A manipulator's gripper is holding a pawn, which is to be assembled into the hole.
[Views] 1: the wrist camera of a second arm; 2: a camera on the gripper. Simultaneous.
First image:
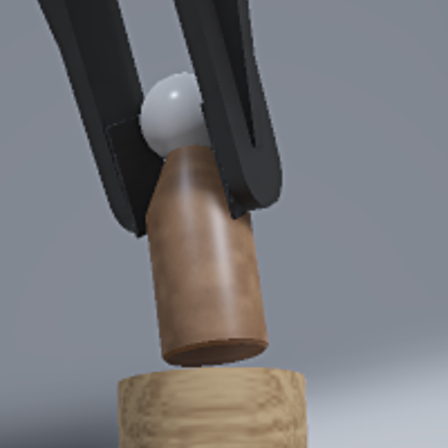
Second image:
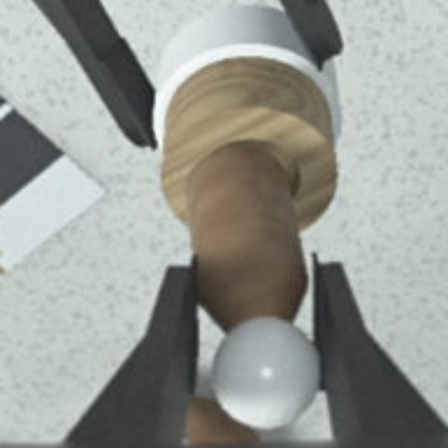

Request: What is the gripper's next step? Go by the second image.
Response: Tilt the pawn's rear end 6° left, pivoting on its leading end. Shift the pawn 2 mm right and 2 mm farther from the camera. Then slide it straight in.
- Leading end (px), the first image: (216, 355)
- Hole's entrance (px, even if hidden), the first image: (211, 381)
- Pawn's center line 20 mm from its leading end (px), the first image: (197, 208)
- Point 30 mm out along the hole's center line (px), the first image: (202, 162)
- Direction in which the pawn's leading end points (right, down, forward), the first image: [0.13, 0.97, -0.19]
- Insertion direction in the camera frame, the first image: [0.04, 0.99, -0.15]
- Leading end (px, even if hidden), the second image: (236, 185)
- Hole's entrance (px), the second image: (249, 180)
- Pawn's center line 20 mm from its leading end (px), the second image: (253, 290)
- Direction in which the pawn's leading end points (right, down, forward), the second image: [-0.11, -0.61, 0.79]
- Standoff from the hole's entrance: 3 mm
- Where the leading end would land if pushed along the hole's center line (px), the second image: (236, 171)
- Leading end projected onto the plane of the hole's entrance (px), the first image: (216, 378)
